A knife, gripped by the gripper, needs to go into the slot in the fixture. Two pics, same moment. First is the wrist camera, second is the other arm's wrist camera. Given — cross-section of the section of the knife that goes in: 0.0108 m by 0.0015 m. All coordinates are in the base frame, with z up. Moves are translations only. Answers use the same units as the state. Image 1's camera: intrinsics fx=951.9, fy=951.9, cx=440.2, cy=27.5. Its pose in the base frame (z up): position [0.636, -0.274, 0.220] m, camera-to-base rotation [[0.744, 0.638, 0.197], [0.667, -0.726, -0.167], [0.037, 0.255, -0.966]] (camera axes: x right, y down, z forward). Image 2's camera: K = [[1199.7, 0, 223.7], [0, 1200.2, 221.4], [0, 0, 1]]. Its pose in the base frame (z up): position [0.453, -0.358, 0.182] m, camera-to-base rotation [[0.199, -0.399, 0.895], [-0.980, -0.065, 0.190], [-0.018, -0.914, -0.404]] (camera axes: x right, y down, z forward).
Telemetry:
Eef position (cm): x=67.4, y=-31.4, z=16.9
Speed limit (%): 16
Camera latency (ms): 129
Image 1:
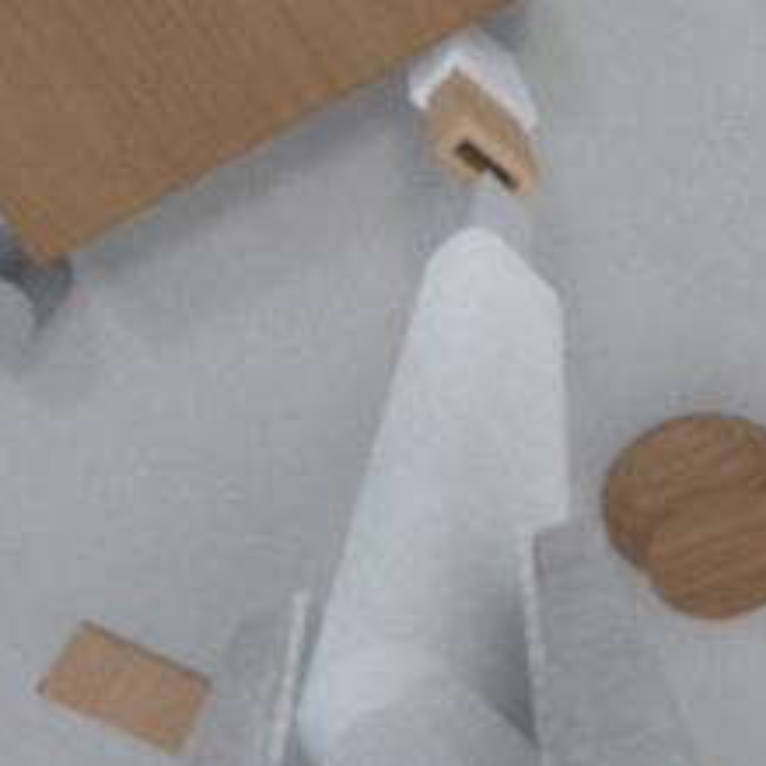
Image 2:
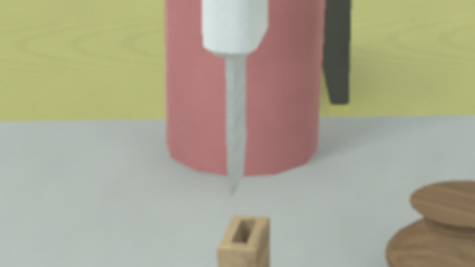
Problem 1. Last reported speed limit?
16%
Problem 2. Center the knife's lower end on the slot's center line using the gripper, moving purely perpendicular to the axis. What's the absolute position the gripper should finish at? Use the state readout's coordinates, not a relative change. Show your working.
Now at x=67.4, y=-31.4, z=16.9
Move by x=-0.1, y=-0.2, z=0.0
x: 67.4 - 0.1 = 67.3
y: -31.4 - 0.2 = -31.6
z: 16.9 + 0.0 = 16.9
=> x=67.3, y=-31.6, z=16.9
